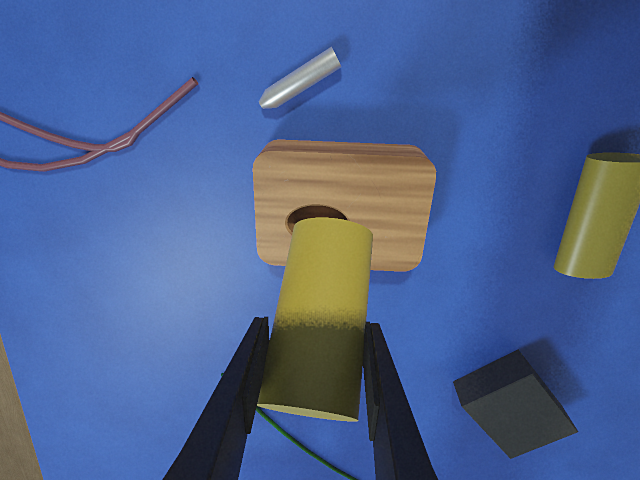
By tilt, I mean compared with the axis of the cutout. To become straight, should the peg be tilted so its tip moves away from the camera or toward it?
It should be tilted so its tip moves away from the camera.
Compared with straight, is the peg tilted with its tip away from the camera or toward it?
It's tilted with its tip toward the camera.
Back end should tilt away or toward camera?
toward
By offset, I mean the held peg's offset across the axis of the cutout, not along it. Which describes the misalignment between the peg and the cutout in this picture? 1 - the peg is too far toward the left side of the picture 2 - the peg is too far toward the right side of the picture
2
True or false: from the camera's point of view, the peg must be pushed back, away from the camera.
True
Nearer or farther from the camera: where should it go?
farther
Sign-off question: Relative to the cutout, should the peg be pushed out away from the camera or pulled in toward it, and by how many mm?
Out away from the camera, 16 mm
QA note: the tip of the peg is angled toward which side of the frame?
Right
